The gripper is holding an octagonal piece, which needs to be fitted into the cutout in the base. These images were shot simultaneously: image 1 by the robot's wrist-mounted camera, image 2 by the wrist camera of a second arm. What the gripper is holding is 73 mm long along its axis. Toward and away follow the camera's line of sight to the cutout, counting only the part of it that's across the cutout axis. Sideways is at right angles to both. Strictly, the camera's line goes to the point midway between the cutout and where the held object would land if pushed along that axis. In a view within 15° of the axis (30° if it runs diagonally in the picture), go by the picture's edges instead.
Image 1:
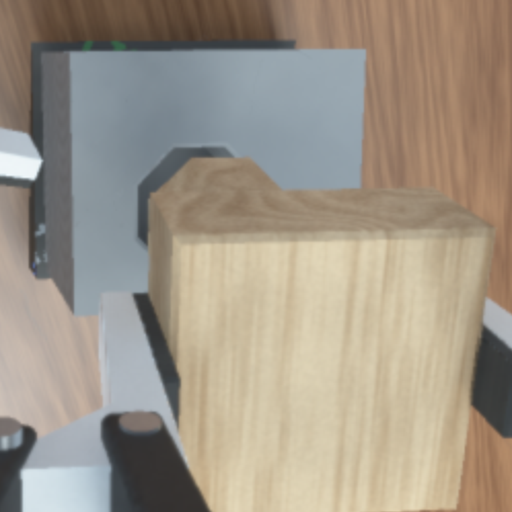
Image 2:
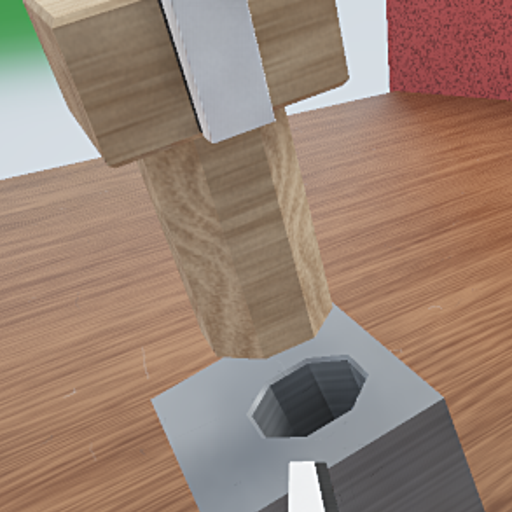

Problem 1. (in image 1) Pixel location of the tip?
[217, 225]
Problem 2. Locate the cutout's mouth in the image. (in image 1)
[199, 209]
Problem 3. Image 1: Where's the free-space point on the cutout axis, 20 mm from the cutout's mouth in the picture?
[226, 224]
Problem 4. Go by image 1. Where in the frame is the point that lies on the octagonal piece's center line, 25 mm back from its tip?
[245, 266]
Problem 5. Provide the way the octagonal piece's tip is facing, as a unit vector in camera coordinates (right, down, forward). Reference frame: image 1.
[-0.10, -0.32, 0.94]
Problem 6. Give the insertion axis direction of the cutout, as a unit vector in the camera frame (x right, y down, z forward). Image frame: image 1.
[-0.19, -0.18, 0.96]
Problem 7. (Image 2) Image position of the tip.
[266, 320]
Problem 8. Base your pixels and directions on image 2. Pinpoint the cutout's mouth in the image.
[306, 394]
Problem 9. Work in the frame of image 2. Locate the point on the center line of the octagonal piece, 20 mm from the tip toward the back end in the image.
[242, 243]
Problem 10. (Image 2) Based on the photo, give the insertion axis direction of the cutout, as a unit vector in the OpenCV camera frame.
[0.36, 0.73, 0.59]
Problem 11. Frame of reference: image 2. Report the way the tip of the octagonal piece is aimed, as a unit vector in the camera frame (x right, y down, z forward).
[0.20, 0.75, 0.63]
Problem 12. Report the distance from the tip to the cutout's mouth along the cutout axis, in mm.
25.7
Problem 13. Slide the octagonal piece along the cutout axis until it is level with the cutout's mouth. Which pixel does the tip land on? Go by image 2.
[308, 402]
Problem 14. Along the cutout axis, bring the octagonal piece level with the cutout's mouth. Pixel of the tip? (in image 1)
[184, 206]
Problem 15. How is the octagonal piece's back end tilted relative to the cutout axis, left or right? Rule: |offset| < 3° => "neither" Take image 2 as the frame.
Right
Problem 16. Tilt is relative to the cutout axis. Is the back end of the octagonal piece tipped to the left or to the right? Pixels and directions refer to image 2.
right
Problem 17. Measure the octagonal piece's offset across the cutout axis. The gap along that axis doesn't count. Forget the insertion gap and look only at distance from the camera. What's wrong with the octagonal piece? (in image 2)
Too close to the camera.
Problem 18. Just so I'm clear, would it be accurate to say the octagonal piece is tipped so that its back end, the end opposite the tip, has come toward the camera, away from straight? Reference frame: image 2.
Yes
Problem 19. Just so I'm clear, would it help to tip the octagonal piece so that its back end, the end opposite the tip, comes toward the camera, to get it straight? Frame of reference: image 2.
No
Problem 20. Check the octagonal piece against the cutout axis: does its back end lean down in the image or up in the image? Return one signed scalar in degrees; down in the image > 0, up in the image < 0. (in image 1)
9.2
